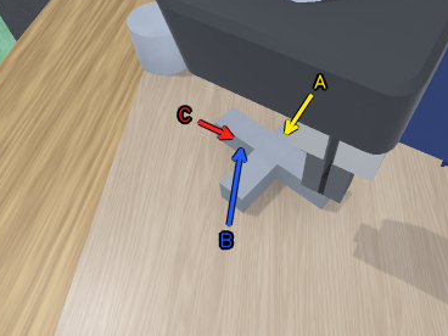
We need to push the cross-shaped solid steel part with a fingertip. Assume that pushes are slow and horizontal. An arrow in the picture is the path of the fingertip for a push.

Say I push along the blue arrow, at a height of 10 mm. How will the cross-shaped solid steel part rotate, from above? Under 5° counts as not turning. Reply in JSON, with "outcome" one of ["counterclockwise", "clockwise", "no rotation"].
{"outcome": "clockwise"}
